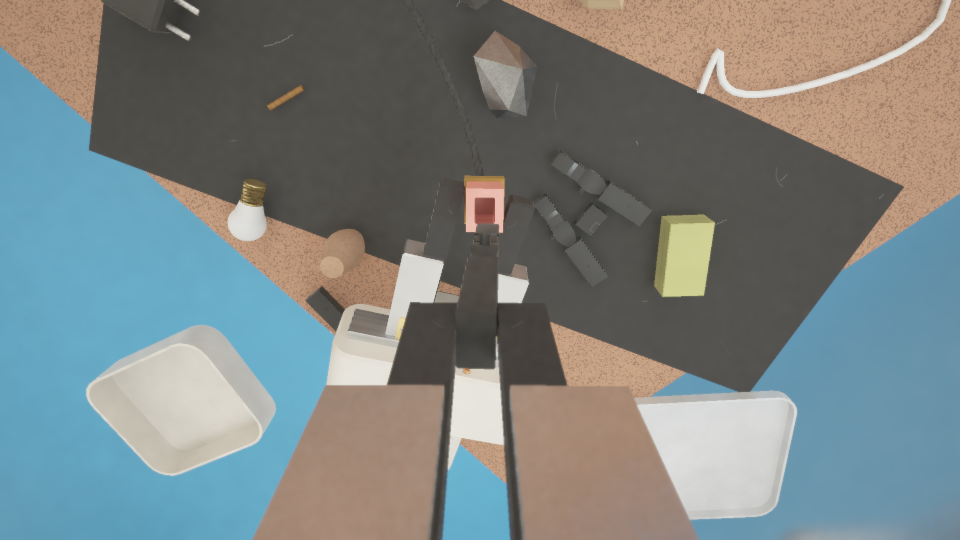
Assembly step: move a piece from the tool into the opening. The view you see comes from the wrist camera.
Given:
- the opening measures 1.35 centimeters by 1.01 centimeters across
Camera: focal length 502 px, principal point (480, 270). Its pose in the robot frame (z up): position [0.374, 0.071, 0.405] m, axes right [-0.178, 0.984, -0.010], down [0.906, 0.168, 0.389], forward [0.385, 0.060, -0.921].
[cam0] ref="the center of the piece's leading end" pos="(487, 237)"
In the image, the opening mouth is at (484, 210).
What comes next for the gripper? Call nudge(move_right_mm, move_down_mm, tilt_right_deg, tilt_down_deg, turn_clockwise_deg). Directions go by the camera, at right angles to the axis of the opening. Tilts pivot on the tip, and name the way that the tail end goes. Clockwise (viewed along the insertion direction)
nudge(-0.9, -3.9, 3, -2, 0)
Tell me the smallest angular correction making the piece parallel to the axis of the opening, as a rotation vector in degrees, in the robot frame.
[-3, -3, 0]
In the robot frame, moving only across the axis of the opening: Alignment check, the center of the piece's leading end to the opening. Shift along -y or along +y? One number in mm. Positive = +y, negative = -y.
-1.6
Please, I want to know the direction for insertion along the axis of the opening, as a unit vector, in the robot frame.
[0.07, 0.00, -1.00]
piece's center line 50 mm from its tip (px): (482, 282)
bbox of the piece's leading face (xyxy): [477, 223, 498, 251]
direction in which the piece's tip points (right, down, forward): [0.05, -0.36, 0.93]
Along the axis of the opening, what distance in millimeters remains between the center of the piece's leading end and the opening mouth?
Unclear from nearly end-on: roughly 16 to 42 mm. A side view would help.
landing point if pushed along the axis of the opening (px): (486, 218)
